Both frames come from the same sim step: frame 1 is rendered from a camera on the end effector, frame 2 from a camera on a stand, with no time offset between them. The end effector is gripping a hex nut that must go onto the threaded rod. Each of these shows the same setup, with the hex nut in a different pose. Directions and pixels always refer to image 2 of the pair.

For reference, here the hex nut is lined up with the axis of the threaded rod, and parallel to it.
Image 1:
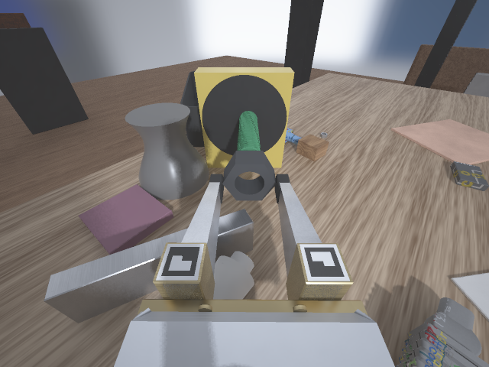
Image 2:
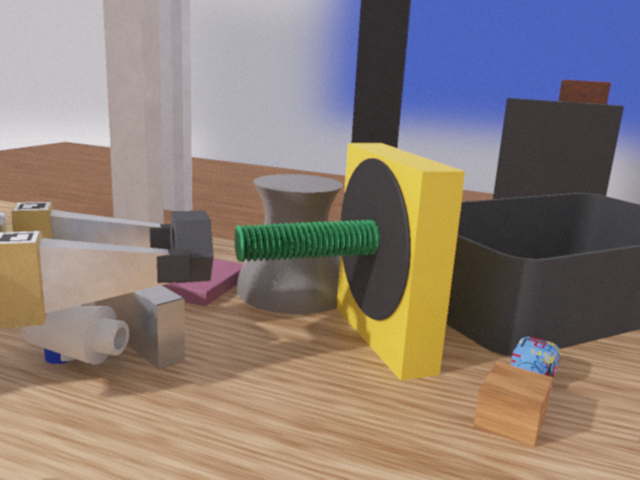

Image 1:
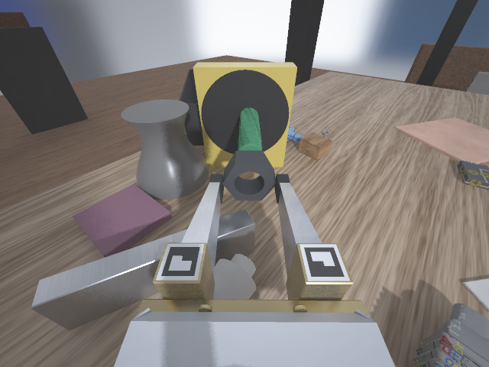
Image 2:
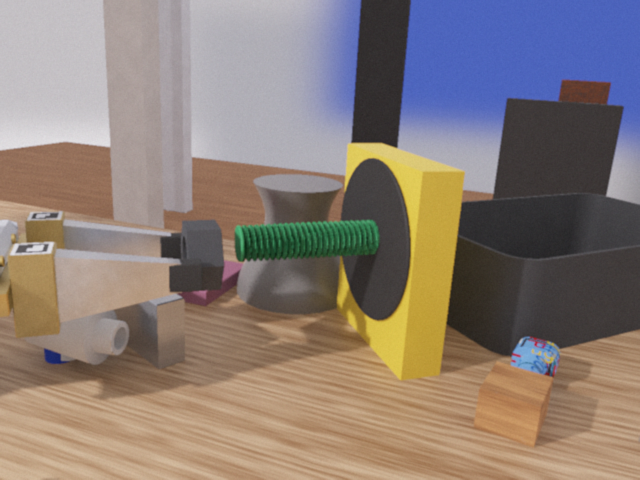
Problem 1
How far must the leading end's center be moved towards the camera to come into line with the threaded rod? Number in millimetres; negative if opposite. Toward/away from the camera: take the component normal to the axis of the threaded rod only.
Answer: 2.5
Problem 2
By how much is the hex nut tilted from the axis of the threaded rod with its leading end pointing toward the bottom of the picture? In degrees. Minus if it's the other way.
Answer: 0.0
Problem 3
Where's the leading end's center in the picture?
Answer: [218, 254]

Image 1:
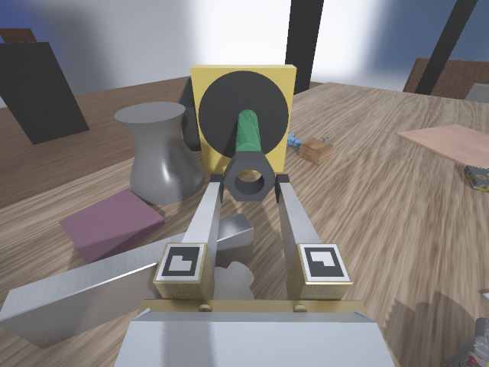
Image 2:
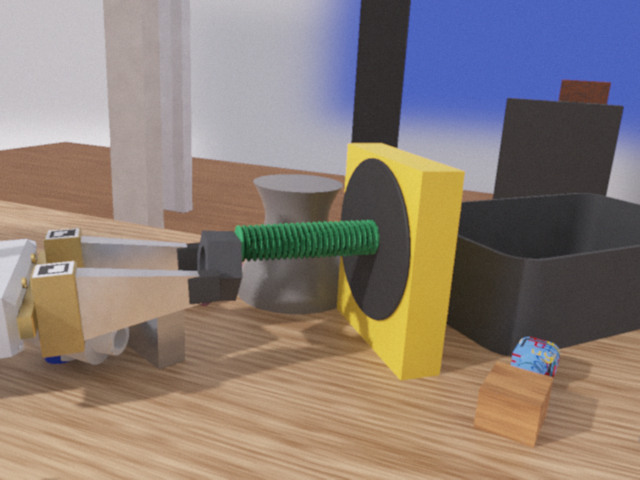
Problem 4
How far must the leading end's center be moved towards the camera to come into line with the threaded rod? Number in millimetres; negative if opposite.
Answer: 3.0
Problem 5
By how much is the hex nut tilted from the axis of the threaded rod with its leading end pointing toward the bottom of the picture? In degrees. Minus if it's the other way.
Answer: 3.9
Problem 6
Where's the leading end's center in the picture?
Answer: [235, 265]

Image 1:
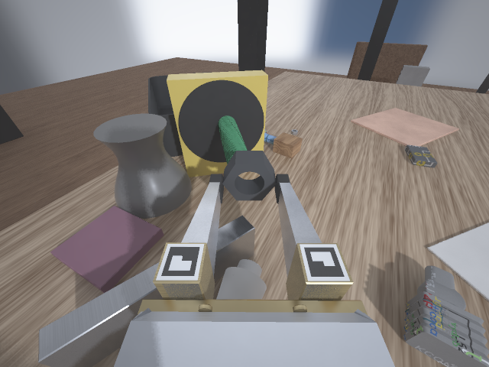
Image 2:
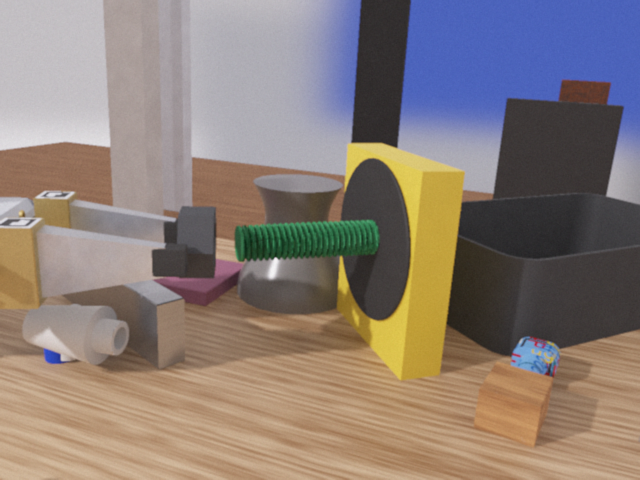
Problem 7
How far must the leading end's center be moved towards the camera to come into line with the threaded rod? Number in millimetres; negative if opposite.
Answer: -5.6
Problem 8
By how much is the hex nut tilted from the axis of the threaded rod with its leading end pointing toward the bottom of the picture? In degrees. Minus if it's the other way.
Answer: 3.5
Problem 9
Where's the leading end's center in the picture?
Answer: [215, 242]

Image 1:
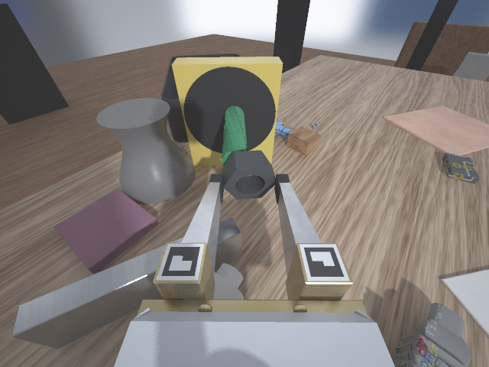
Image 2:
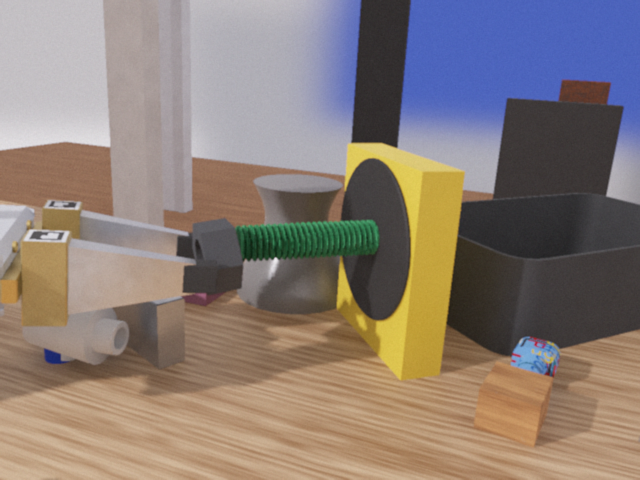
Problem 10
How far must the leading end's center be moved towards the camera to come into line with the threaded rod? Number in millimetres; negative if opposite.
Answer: -7.9
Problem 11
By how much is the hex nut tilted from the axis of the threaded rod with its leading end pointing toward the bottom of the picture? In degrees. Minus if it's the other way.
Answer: -7.6
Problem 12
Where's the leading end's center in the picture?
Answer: [233, 252]
